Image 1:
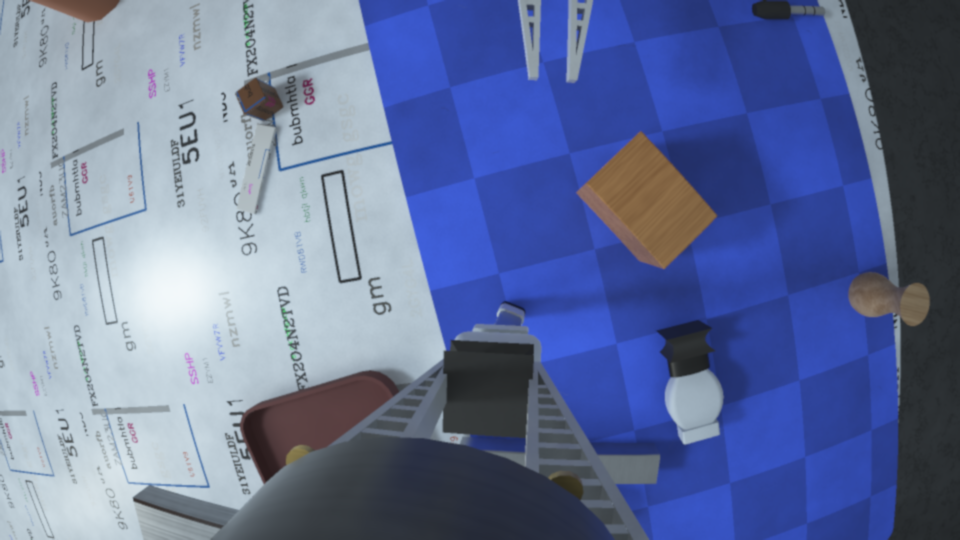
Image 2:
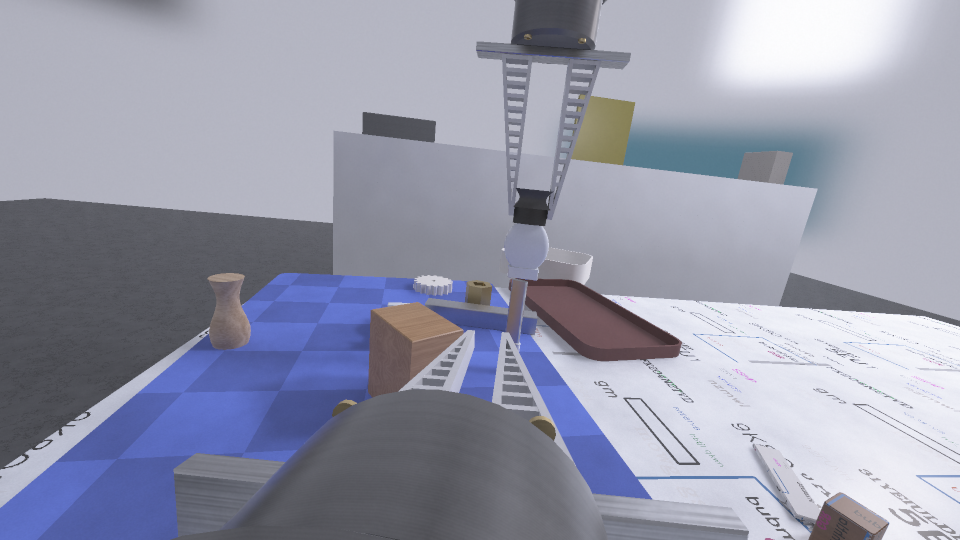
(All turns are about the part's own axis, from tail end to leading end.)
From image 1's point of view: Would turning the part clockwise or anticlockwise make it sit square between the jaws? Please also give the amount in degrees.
0°

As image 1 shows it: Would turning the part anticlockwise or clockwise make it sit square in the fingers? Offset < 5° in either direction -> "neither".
neither
